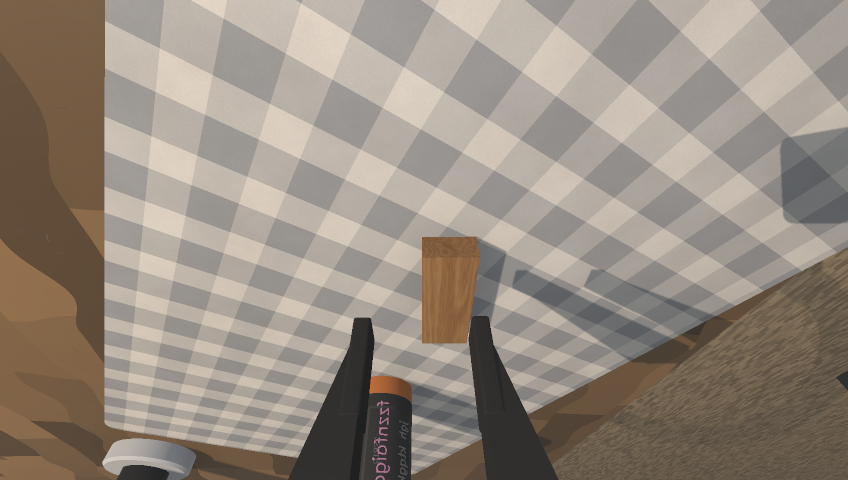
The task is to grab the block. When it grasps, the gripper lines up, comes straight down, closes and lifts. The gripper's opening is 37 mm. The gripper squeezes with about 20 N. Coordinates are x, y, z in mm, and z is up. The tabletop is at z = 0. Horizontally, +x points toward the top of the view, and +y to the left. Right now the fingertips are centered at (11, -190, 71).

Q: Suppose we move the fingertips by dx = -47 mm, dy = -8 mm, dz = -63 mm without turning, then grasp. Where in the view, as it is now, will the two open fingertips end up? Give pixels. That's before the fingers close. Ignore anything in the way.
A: (403, 283) and (464, 283)

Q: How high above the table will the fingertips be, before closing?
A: 9 mm

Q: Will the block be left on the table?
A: Yes

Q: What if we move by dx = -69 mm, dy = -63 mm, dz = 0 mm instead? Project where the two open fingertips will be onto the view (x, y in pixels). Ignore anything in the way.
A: (509, 404) and (581, 403)

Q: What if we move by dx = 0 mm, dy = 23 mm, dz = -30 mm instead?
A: (327, 271) and (410, 270)
